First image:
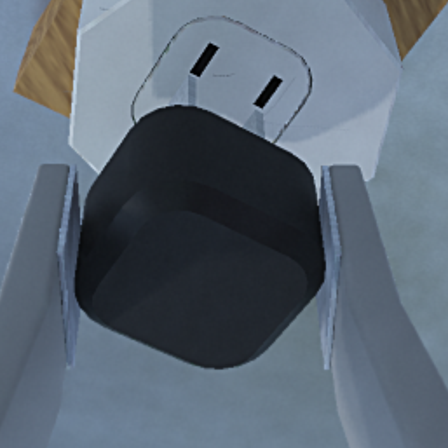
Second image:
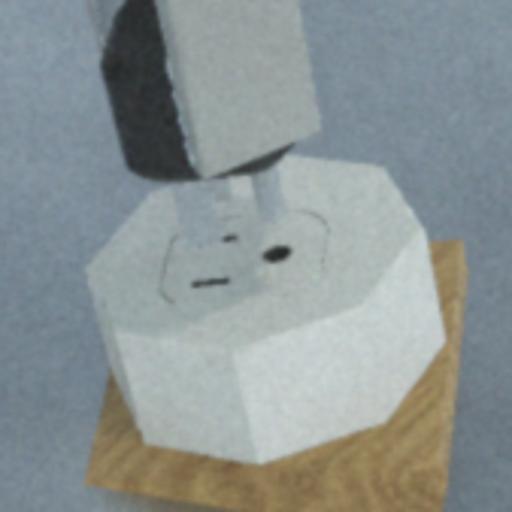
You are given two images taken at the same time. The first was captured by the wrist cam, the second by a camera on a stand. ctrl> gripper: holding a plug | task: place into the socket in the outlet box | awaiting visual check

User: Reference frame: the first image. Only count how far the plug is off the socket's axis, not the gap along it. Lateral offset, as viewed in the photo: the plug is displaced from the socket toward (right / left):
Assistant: Left

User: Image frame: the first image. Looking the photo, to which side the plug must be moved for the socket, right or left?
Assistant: Right
